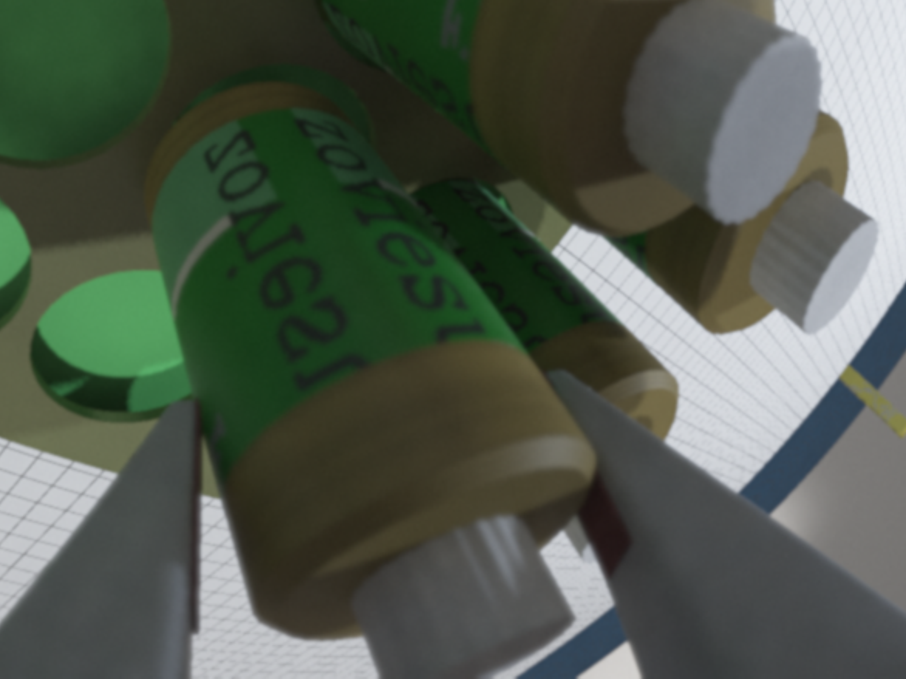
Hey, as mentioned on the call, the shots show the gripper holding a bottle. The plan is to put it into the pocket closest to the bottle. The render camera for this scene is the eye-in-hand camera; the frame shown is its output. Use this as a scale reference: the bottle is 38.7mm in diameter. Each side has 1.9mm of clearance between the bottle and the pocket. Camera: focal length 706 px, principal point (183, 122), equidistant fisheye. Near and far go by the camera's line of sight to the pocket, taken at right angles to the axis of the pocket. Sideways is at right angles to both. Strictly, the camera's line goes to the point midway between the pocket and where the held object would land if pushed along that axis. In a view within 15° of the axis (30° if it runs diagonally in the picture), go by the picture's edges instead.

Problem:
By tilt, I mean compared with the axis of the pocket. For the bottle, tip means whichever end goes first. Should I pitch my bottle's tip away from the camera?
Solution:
Yes.

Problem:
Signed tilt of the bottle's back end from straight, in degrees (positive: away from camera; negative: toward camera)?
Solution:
+5°

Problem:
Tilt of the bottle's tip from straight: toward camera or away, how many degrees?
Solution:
Toward, 5°

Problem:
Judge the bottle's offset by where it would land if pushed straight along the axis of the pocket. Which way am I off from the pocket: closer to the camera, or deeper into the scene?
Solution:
Closer to the camera.

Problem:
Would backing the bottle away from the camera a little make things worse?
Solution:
No

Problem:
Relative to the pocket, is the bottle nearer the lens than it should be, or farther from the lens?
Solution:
Nearer

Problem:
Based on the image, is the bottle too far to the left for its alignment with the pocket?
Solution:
Yes

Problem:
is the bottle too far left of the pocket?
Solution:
yes
